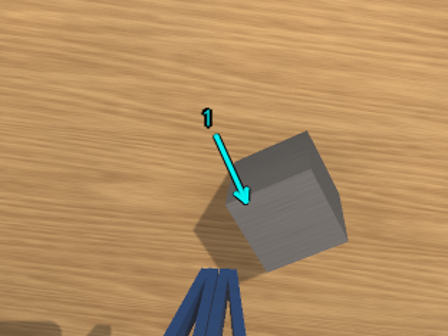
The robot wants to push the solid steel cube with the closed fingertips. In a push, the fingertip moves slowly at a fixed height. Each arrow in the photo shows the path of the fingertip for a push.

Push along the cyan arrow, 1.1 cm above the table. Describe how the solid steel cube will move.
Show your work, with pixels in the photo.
The push goes from (216, 136) to (246, 201).
In the photo, it goes mostly down.
The center of mass is at (287, 199). Projected to the push's height, it's at (287, 190).
The push's line passes left of the center of mass.
Pushing down, left of the center of mass, turns it counterclockwise.
Answer: It slides, and turns counterclockwise by about 35° (seen from above).
